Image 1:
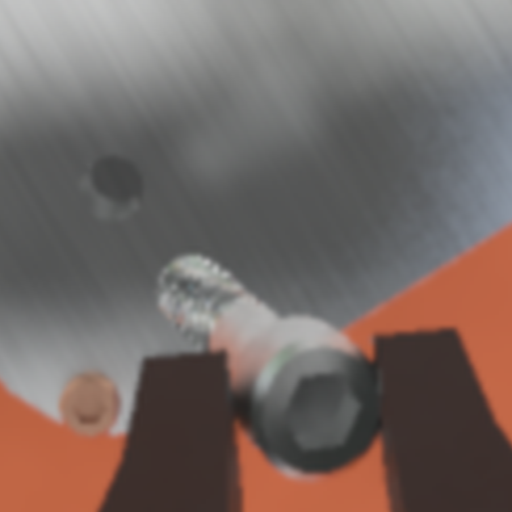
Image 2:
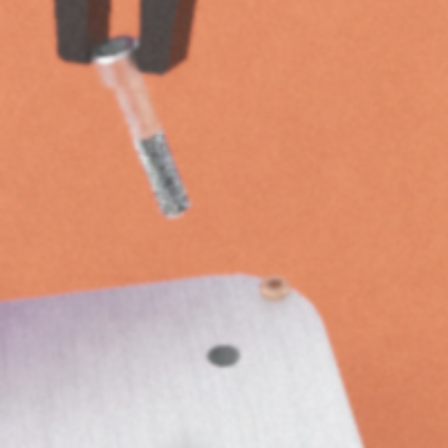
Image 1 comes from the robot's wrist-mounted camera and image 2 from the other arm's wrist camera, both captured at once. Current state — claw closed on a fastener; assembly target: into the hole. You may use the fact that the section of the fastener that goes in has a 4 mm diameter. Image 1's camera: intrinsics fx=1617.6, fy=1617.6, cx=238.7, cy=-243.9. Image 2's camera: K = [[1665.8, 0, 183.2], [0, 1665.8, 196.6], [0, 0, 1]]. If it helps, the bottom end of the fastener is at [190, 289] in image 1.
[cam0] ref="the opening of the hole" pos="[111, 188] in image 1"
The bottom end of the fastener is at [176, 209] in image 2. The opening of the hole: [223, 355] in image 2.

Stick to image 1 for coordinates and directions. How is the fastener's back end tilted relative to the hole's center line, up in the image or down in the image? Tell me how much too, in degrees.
up, 2 degrees

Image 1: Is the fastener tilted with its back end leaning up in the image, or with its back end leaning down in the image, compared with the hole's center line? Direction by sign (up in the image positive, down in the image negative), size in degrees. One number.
2

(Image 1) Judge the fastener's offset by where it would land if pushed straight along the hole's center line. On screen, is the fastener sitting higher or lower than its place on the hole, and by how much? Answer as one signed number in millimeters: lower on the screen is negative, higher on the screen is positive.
-1.4 mm

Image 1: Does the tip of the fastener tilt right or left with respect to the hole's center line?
left

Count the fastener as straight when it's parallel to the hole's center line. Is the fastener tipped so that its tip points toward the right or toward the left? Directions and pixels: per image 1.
Its tip points toward the left.
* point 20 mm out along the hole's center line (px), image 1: [82, 257]
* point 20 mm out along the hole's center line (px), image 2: [218, 236]
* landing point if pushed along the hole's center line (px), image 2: [183, 337]
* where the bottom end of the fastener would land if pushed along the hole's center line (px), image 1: [201, 208]

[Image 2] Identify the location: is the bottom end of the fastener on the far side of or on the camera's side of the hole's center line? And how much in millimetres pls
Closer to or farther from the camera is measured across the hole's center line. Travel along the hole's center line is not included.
far side, 4.0 mm

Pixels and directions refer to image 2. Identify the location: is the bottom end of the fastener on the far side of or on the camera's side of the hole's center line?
far side

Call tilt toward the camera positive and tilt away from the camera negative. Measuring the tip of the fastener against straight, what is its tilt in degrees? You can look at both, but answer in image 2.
+5°

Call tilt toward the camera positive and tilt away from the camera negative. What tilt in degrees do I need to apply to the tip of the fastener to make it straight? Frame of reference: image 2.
-5°
